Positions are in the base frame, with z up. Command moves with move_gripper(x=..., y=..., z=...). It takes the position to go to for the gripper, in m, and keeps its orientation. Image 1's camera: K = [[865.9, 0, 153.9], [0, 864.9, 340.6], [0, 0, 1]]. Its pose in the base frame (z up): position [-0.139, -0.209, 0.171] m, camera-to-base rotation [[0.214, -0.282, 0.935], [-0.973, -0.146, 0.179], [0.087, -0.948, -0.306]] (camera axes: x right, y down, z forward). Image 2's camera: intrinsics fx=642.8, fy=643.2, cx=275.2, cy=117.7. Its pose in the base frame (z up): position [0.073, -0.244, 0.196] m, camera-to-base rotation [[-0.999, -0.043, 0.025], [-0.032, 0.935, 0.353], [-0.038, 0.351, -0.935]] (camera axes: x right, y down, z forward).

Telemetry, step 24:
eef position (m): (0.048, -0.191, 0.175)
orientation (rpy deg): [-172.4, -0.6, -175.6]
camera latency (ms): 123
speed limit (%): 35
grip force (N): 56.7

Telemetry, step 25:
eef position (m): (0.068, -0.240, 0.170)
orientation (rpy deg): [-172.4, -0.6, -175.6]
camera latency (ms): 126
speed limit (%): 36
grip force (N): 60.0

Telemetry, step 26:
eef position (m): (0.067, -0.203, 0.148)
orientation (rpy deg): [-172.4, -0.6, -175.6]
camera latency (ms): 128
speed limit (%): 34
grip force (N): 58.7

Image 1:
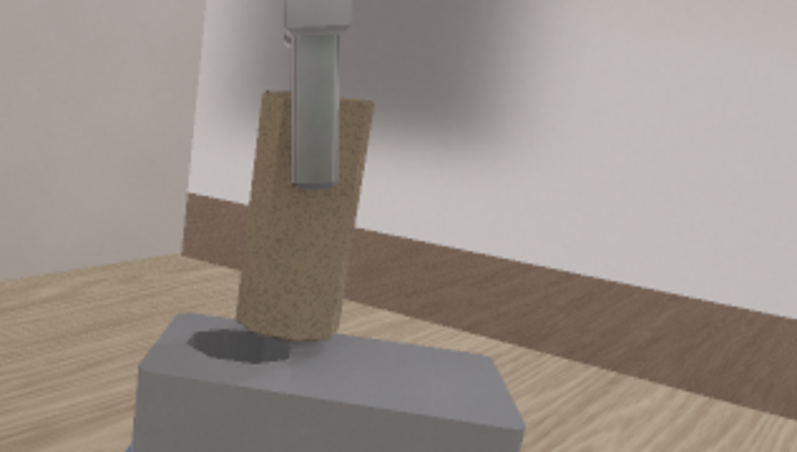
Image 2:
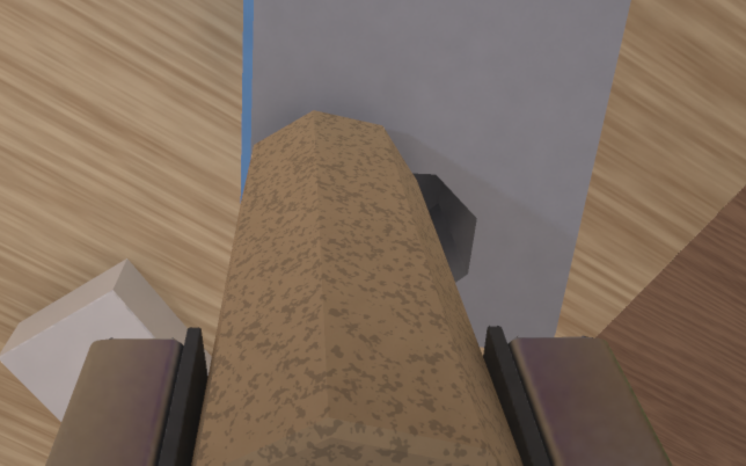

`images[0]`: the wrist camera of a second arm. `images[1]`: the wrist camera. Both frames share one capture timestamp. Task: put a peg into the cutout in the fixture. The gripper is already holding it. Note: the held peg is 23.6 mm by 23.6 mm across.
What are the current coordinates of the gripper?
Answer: (0.067, -0.203, 0.148)
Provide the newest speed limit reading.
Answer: 34%
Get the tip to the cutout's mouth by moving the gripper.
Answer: move_gripper(x=0.056, y=-0.193, z=0.145)
